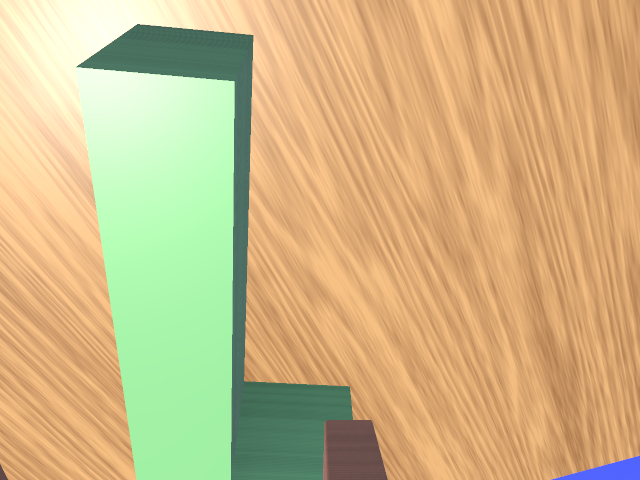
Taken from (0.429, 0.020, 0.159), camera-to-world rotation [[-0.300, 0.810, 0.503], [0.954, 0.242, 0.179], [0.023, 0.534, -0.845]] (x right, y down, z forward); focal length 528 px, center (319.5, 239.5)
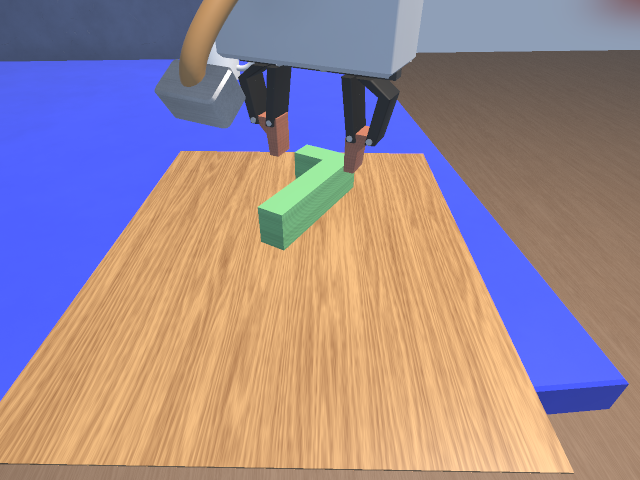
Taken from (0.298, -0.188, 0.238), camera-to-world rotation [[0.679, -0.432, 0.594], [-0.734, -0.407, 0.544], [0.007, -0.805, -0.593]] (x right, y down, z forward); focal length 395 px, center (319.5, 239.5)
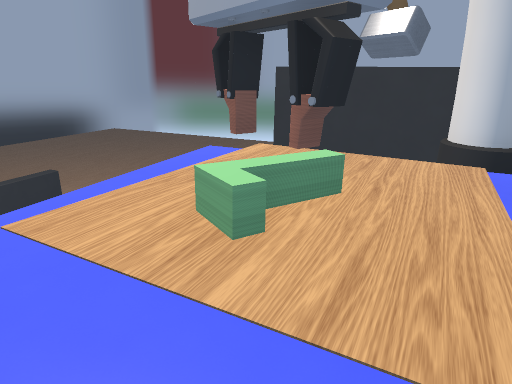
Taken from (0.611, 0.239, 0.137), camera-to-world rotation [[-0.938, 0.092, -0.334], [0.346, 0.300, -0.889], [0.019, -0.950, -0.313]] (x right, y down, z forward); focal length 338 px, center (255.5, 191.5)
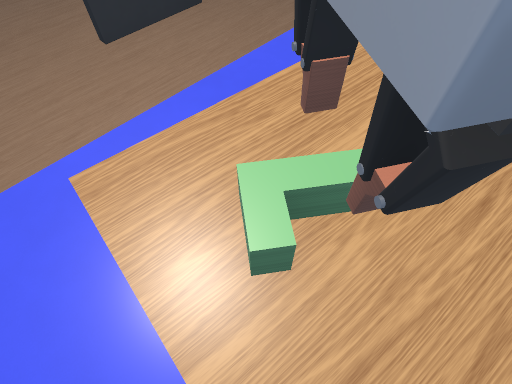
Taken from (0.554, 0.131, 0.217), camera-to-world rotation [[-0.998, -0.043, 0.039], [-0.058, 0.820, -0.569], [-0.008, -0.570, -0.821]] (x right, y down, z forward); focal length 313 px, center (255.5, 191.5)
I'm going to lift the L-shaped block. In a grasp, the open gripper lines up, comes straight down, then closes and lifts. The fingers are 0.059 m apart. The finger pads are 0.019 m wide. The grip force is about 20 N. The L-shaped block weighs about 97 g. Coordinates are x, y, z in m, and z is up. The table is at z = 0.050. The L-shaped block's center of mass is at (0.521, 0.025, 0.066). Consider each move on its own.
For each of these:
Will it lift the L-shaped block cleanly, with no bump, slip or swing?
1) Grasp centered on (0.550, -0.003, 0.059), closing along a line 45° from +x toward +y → No
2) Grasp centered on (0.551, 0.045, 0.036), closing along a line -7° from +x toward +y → No
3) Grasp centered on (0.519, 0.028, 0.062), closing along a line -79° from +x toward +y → Yes
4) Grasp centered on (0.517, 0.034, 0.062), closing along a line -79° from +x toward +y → Yes
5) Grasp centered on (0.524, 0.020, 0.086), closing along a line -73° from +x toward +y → No
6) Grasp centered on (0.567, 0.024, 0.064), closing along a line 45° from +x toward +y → No
